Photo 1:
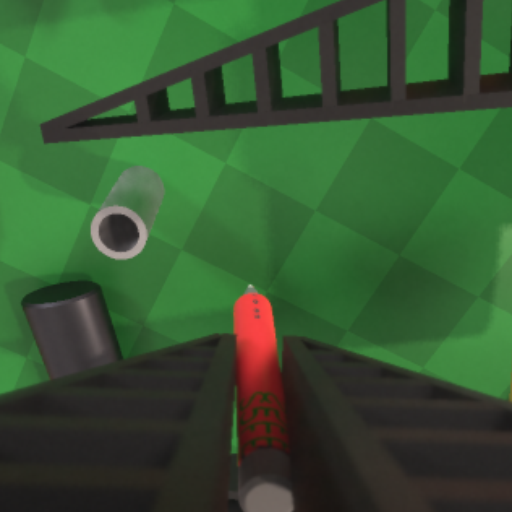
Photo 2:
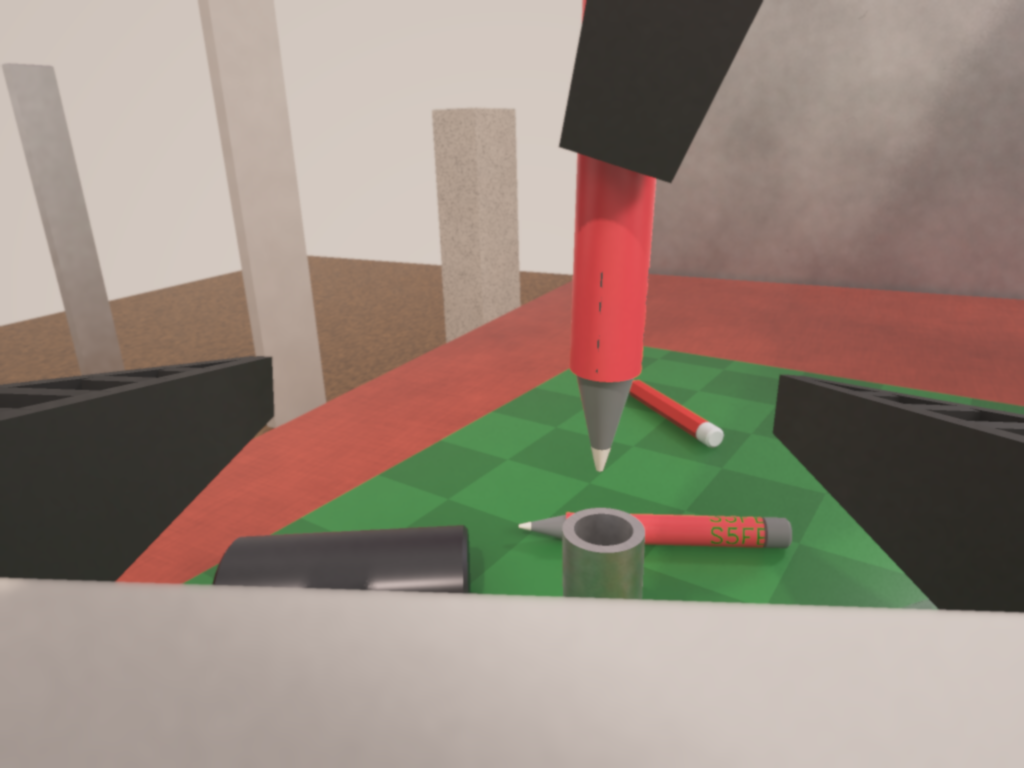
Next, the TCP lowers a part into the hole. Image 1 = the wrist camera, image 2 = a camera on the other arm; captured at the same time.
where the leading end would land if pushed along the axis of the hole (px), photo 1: (251, 237)
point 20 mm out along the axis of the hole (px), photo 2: (605, 446)
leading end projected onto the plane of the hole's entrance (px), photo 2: (595, 670)
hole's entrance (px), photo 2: (603, 529)
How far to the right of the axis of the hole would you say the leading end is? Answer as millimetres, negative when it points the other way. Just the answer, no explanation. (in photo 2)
-1
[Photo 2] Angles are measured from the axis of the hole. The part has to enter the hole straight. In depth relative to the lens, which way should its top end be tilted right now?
Away from the lens
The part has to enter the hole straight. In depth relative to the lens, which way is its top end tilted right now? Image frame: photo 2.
Toward the lens
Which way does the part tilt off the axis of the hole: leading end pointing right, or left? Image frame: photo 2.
left
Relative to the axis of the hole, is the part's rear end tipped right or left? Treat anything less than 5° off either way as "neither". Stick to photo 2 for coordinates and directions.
neither
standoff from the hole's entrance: 36 mm
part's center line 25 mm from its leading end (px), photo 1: (253, 327)
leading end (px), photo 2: (599, 469)
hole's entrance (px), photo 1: (118, 233)
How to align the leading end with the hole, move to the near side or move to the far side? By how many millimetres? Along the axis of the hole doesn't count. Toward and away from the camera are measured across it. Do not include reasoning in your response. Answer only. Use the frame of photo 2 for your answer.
42 mm to the far side
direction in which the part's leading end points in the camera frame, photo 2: [0.00, 0.92, 0.39]
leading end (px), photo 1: (250, 286)
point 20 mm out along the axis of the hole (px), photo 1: (106, 257)
